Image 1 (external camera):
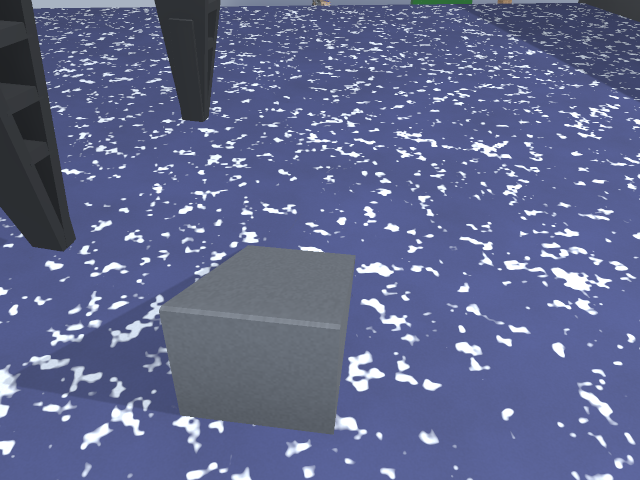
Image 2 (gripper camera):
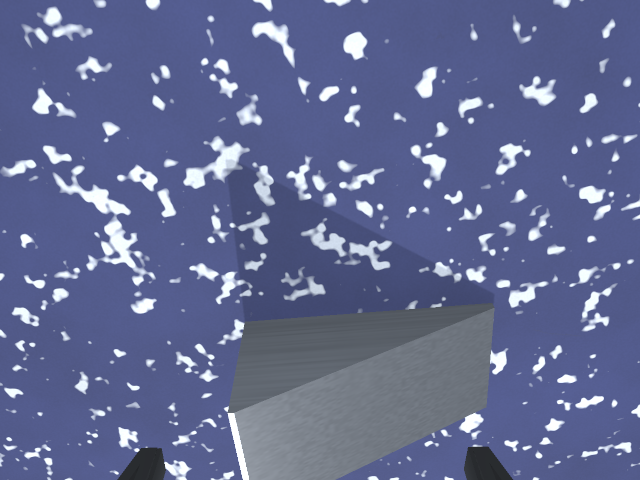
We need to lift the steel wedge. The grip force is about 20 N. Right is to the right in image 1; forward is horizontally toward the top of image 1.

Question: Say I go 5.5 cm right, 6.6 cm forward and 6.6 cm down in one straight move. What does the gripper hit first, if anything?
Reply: The steel wedge
